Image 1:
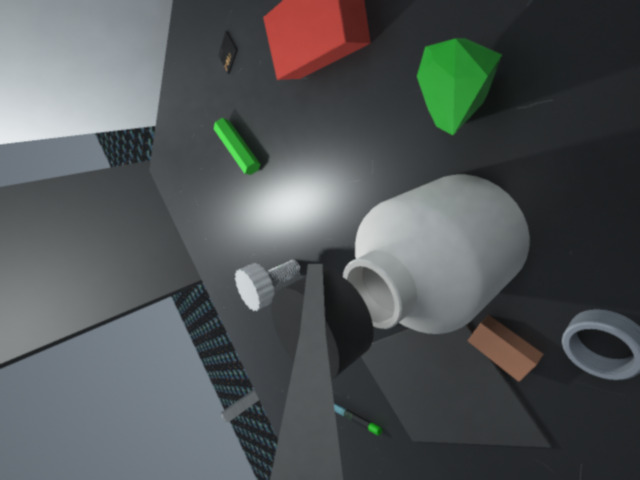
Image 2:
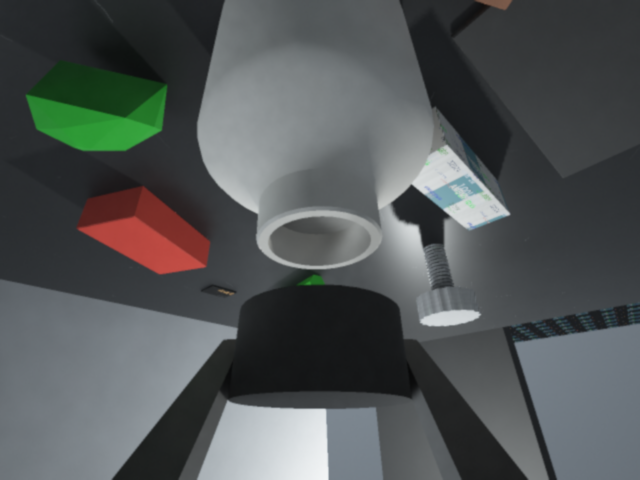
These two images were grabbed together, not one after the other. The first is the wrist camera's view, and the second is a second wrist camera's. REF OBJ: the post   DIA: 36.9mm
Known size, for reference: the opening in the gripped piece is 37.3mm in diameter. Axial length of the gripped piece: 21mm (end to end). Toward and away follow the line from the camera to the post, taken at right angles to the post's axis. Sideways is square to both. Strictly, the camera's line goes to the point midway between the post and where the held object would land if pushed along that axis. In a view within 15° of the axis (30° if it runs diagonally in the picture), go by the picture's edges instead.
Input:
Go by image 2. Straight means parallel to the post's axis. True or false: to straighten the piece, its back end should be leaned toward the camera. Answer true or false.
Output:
false

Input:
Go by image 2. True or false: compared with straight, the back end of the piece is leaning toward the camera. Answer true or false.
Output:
true

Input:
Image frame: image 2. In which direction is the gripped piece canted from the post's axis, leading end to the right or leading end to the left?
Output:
right

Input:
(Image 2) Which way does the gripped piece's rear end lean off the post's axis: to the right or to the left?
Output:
left

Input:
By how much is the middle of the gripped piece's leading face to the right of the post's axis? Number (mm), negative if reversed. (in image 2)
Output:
-0.6

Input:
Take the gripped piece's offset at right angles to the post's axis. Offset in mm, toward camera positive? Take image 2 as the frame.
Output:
-1.3 mm

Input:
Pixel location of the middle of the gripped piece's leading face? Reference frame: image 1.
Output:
(336, 312)

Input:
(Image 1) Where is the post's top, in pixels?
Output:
(369, 295)

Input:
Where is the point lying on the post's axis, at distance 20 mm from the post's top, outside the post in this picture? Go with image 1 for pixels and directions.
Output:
(340, 313)

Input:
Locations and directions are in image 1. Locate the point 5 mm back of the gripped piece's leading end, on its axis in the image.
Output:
(329, 317)

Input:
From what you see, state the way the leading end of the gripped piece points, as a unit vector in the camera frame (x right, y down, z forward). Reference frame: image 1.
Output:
[0.72, -0.31, 0.62]

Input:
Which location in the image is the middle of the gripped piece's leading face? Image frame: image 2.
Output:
(319, 315)

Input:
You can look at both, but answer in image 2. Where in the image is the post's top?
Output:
(319, 244)

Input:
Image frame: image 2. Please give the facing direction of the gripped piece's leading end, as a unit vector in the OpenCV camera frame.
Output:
[0.00, -0.86, 0.52]

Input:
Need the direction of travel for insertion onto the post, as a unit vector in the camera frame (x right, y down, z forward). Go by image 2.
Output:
[-0.03, -0.87, 0.49]

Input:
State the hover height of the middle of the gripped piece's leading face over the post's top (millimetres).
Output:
20.8

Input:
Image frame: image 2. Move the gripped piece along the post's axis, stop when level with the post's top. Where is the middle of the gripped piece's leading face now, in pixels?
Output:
(317, 246)

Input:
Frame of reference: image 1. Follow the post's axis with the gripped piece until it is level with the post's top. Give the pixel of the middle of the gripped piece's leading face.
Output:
(367, 292)

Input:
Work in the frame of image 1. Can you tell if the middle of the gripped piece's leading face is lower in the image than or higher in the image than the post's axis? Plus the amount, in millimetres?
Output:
1.4 mm higher

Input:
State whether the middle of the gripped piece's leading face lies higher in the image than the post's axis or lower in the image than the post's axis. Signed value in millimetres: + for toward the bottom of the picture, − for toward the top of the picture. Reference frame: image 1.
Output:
-1.4

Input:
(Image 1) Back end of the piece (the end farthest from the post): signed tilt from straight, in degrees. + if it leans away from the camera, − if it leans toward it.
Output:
-3°

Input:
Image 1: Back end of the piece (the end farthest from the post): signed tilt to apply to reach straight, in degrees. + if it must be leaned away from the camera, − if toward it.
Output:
3°
